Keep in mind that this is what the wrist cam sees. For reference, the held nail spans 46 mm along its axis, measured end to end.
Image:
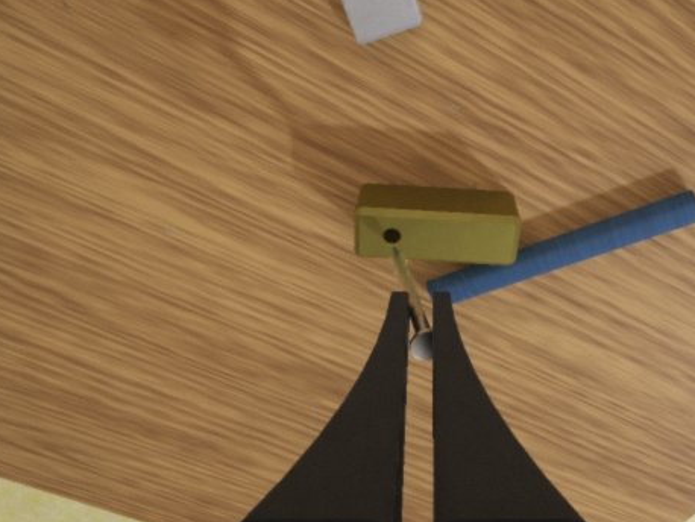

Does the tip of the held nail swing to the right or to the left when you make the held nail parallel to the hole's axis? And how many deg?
right, 13 deg

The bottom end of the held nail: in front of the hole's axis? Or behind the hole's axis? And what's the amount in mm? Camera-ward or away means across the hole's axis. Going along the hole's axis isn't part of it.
behind, 2.8 mm

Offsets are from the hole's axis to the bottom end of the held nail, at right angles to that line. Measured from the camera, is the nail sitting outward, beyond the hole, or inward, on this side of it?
Outward
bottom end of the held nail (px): (393, 247)
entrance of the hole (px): (391, 236)
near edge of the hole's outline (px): (392, 229)
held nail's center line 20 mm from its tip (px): (406, 284)
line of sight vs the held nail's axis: 31 deg
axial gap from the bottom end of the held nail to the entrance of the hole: 1.1 mm
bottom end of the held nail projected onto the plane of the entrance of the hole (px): (393, 245)
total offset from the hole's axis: 2.9 mm
